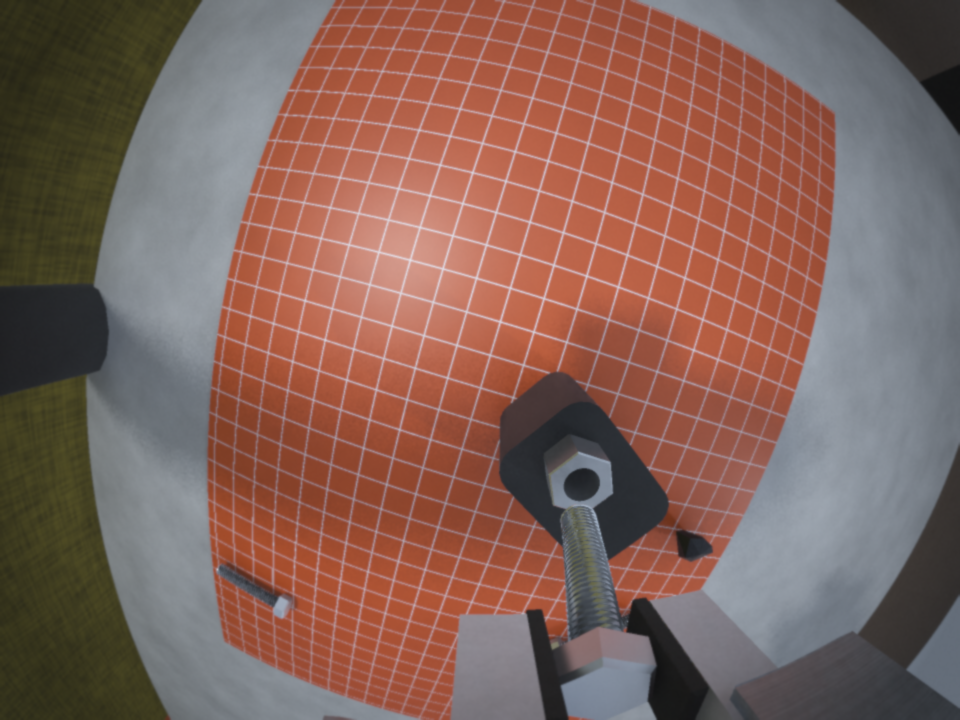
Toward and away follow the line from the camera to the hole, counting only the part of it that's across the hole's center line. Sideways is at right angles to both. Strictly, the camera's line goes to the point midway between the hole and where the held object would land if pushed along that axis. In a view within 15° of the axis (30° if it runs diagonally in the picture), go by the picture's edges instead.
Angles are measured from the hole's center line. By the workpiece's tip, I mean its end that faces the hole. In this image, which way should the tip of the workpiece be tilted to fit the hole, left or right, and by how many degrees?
Left, 4 degrees
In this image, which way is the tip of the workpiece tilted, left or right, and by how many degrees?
Right, 4 degrees
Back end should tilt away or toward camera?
away
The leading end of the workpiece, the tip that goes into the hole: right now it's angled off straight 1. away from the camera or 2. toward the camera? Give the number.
1
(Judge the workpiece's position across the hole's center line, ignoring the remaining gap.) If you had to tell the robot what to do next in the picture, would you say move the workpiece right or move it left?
I'd say move it right.
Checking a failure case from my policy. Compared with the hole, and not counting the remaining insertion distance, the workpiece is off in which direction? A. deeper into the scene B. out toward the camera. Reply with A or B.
A
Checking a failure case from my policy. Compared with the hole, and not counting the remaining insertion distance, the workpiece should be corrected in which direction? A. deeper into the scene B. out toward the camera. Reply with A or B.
B
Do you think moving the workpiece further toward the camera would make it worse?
No
